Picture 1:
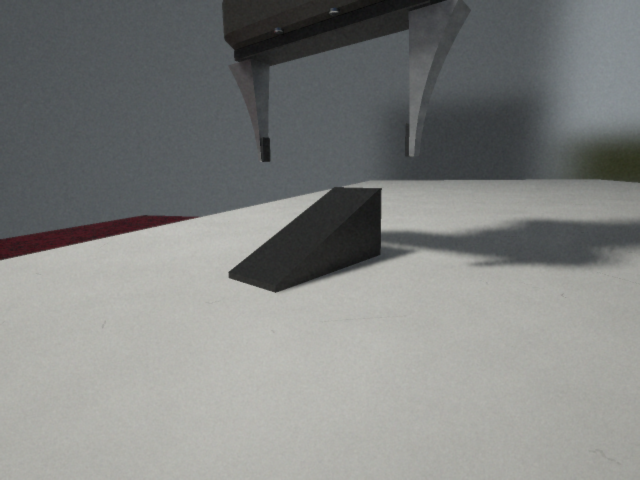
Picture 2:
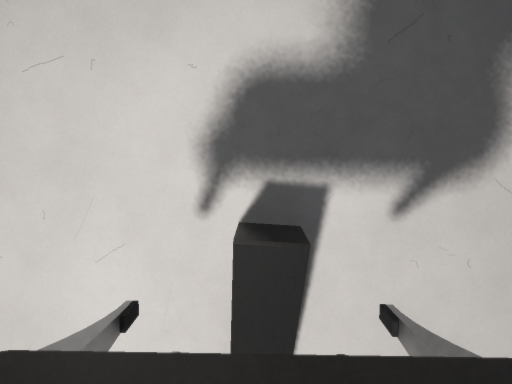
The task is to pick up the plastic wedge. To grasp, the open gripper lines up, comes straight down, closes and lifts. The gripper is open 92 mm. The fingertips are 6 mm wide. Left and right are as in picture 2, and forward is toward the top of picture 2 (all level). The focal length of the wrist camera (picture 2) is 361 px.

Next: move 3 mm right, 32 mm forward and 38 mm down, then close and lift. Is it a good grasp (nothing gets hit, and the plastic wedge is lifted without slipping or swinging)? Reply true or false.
false
